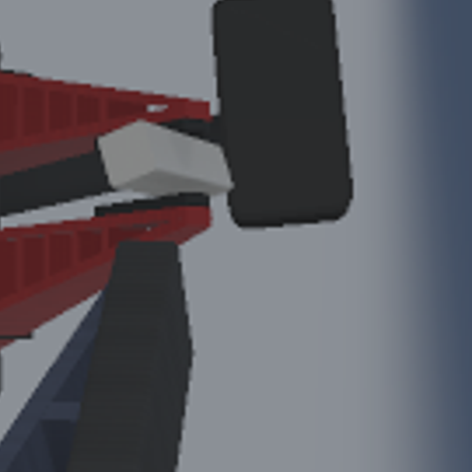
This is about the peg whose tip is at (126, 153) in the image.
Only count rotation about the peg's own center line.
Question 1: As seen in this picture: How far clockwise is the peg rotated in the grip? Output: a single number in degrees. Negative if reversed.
-17
